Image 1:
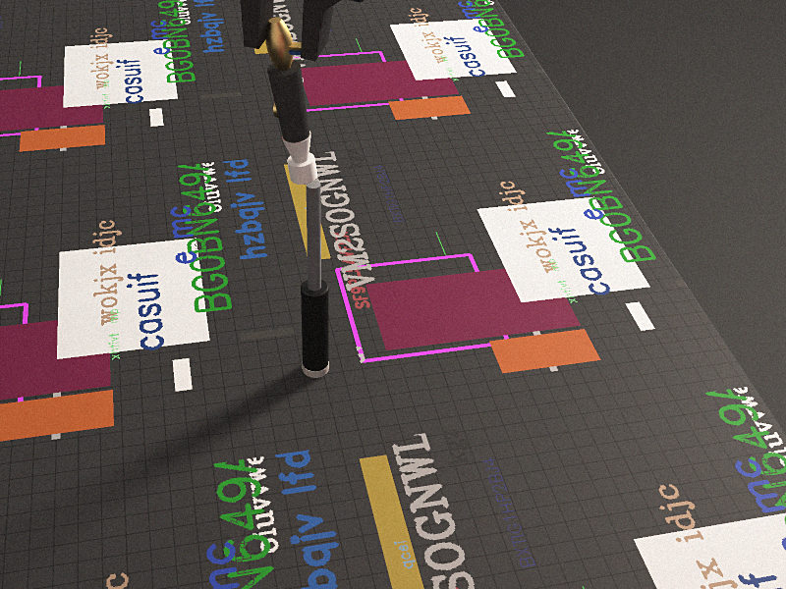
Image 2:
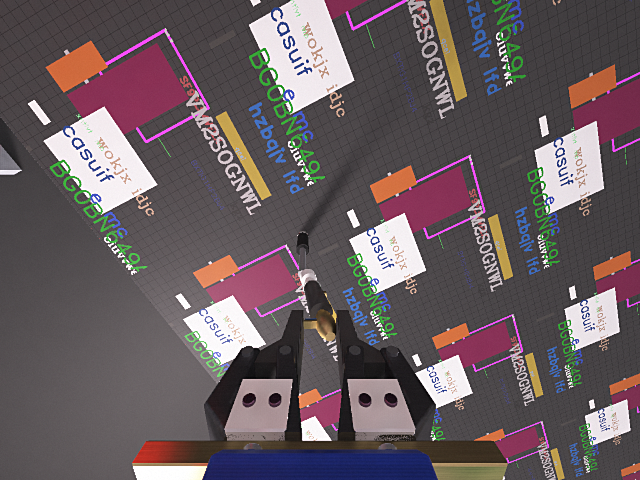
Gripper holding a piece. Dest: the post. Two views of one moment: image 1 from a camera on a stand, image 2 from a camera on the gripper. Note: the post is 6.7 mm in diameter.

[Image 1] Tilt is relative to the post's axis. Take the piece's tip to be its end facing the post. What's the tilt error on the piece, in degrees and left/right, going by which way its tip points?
8° right
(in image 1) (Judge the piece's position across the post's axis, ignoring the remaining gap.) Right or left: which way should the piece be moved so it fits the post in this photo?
right
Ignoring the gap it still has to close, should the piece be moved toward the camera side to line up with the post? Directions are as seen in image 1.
Yes
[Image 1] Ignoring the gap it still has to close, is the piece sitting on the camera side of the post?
No
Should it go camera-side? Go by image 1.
Yes.
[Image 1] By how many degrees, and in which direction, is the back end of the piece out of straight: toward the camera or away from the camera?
2°, away from the camera
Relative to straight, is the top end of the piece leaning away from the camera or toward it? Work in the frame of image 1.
It leans 2 degrees away from the camera.
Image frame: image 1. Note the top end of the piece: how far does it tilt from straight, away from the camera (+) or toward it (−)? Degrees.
2°
